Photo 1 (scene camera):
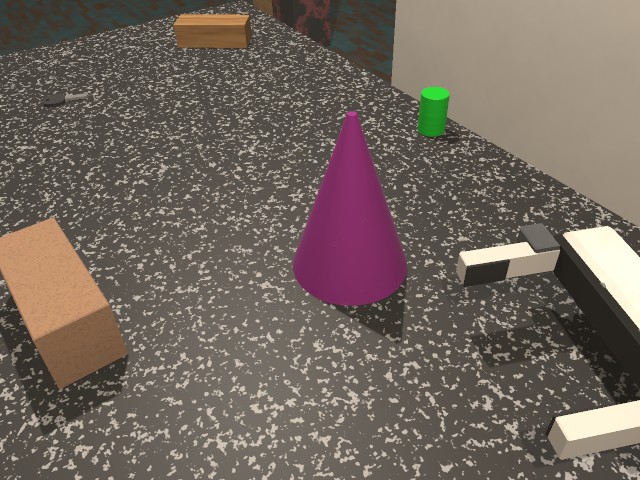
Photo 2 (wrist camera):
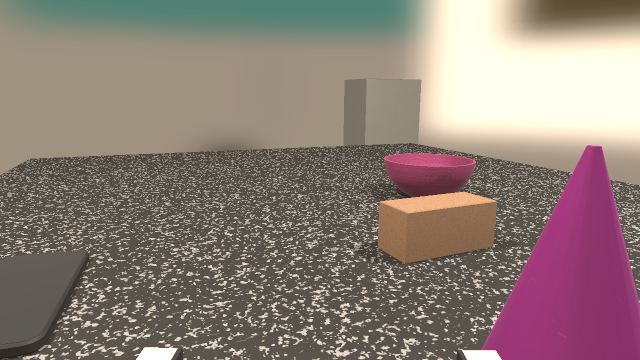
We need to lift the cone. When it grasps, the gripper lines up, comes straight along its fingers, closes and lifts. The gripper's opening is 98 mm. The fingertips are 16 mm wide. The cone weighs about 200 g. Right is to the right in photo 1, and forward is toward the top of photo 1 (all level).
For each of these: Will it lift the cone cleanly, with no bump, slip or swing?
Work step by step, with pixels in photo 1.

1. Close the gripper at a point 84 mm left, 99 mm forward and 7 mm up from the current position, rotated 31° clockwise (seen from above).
Open fingertips: (310, 265) and (358, 174)
Their height above the table: 51 mm
Way in: clear.
The fingers overlap it by 32 mm from their tips.
Width at the pads: 53 mm
Once gripped, the pads press on it about 20° from head-on.
Weight: about 200 g
Center of mass: (350, 229)
The pads can hold that.
Answer: Yes
